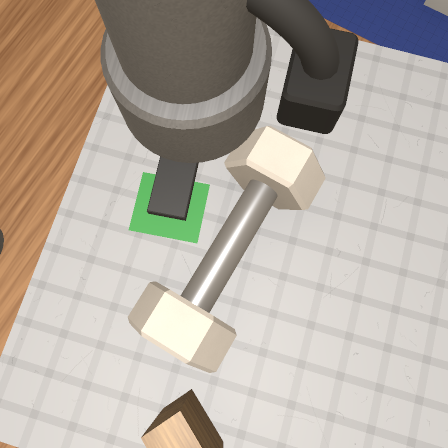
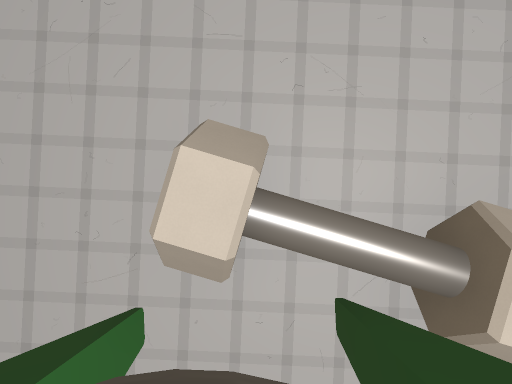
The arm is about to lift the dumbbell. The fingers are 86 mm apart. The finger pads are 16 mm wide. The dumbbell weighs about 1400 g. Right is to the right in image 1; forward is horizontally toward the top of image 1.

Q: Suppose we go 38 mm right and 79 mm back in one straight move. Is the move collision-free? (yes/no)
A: no
